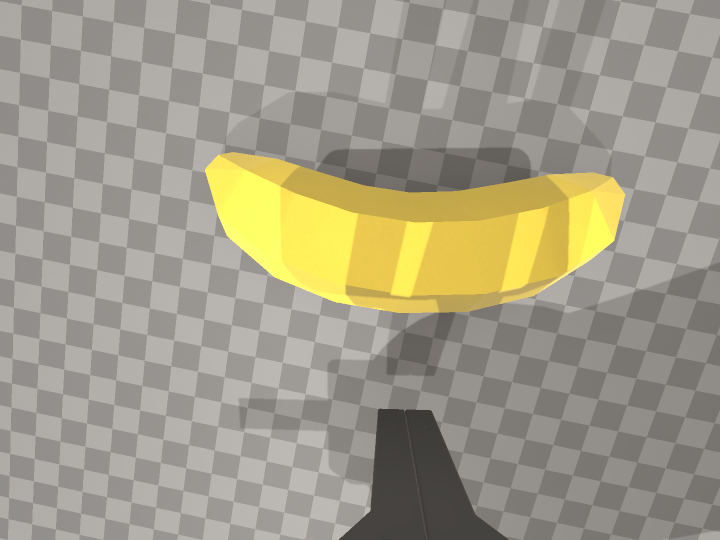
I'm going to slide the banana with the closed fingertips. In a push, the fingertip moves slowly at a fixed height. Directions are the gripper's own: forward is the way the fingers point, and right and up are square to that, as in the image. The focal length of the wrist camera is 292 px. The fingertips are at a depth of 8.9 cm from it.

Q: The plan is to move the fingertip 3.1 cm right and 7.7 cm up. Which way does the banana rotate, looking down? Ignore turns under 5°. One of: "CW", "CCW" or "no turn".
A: CCW

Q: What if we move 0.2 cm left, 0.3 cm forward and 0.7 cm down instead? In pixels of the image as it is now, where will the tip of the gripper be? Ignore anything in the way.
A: (396, 441)
